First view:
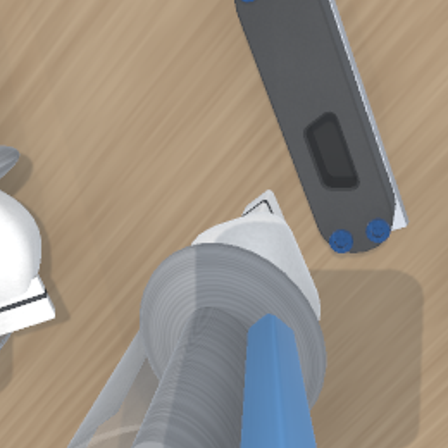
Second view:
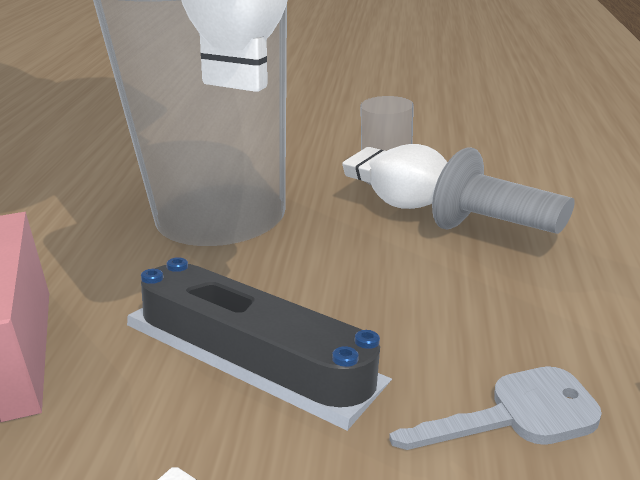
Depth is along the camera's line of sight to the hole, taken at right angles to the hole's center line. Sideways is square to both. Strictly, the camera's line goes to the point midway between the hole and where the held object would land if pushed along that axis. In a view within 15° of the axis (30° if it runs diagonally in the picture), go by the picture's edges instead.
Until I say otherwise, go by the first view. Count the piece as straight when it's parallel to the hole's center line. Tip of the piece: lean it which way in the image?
Right

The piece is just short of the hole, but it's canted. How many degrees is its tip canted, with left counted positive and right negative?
+2°

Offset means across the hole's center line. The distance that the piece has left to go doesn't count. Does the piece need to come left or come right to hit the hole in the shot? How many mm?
Right, 4.8 mm
